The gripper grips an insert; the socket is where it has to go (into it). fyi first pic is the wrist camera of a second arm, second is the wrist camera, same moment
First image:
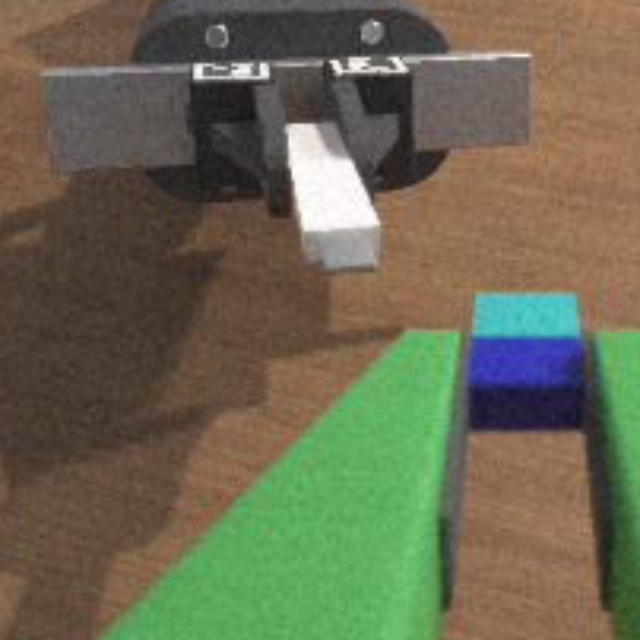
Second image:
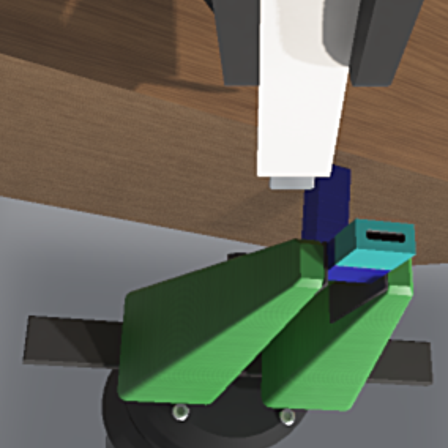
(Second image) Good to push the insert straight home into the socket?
Not yet. Swing the insert's rear end 14.7° right, pivoting on its tip. Move the insert 25 mm right and 2 mm down in the image. Then guide it straight in.
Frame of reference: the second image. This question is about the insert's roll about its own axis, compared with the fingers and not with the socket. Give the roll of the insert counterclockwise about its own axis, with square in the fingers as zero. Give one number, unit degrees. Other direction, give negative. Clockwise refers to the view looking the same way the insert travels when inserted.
0.0
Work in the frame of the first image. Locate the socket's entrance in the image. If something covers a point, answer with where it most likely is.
(525, 315)
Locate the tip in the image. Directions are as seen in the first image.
(351, 270)
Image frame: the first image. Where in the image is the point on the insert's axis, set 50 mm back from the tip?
(320, 171)
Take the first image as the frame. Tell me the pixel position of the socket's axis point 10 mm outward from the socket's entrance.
(525, 285)
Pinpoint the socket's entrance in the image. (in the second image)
(385, 236)
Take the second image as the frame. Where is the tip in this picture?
(291, 185)
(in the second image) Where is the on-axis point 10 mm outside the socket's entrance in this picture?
(406, 220)
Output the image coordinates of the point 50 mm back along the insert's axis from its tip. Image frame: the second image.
(304, 41)
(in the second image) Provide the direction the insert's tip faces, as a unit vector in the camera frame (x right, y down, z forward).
[0.00, 0.43, 0.90]
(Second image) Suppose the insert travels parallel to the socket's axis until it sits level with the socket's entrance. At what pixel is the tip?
(263, 218)
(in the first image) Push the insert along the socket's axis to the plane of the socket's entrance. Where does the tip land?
(329, 324)
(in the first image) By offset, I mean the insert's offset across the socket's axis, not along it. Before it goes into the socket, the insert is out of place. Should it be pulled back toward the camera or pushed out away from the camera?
Pulled back
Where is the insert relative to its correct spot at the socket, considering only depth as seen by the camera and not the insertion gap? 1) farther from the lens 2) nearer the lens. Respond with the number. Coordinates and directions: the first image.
1
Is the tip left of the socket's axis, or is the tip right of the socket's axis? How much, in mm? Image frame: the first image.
left, 24 mm
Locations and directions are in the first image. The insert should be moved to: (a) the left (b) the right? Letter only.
b
